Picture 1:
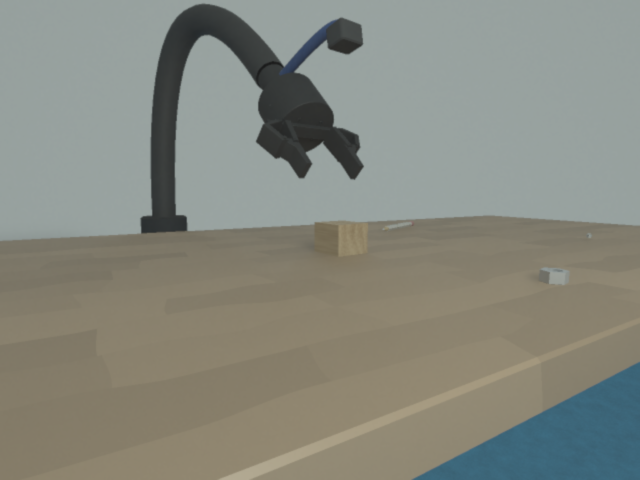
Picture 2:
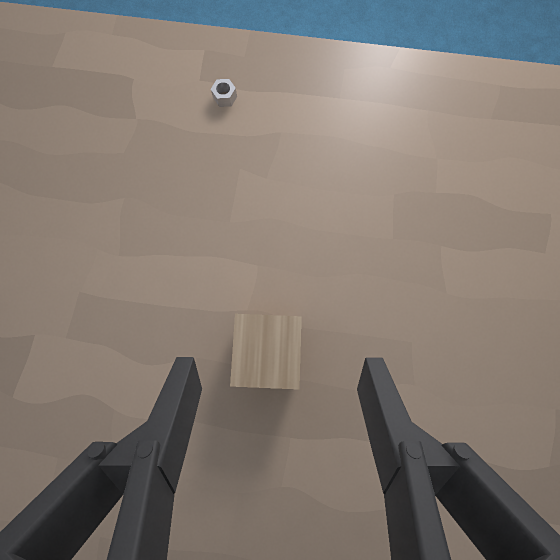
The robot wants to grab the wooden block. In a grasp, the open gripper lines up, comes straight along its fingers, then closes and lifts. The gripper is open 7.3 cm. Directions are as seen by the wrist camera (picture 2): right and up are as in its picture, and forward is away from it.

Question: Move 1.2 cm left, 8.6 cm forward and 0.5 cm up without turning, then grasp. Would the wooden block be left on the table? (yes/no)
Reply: no

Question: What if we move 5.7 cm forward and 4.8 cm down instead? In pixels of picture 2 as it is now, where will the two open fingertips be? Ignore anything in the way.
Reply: [223, 418] and [335, 418]

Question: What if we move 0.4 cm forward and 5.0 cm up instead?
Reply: [200, 264] and [358, 265]
